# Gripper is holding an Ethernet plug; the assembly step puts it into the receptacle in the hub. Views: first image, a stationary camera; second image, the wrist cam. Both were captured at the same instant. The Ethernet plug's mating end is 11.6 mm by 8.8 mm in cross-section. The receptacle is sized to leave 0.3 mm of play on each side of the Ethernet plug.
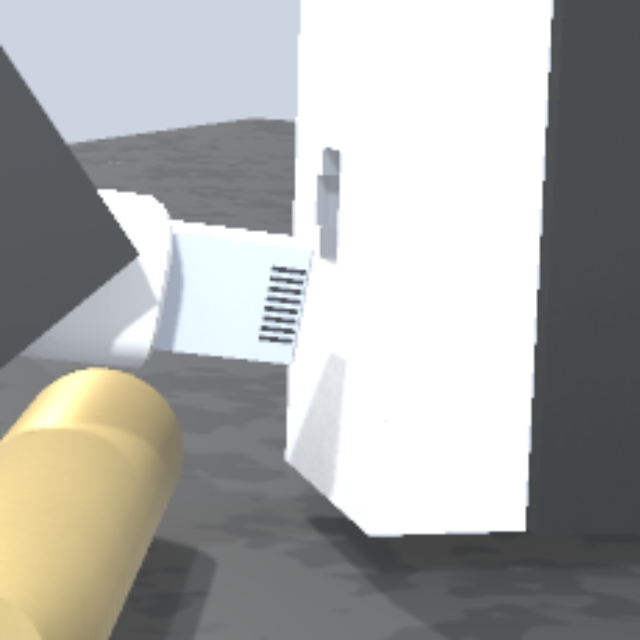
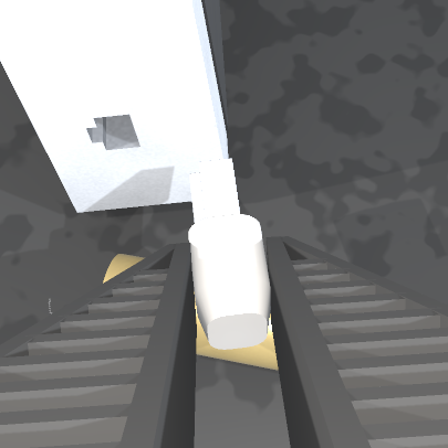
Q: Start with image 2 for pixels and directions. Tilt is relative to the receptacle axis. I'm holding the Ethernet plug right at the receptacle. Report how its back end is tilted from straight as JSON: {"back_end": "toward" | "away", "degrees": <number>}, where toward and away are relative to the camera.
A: {"back_end": "toward", "degrees": 8}

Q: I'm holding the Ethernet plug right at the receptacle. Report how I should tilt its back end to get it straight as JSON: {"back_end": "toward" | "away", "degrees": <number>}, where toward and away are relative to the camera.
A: {"back_end": "away", "degrees": 8}

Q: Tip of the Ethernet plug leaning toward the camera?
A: No

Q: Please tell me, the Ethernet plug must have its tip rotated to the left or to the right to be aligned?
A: To the right.

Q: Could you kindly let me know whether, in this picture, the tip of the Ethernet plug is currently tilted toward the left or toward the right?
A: The tip is tilted toward the left.

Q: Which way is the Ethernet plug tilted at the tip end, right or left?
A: Left

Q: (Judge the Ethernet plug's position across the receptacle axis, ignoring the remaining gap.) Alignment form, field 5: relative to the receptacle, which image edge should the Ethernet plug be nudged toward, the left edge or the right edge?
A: Left edge

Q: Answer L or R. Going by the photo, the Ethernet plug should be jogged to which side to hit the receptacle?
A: L

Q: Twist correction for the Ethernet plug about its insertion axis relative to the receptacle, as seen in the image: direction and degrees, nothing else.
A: counterclockwise 4°

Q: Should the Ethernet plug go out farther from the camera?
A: No
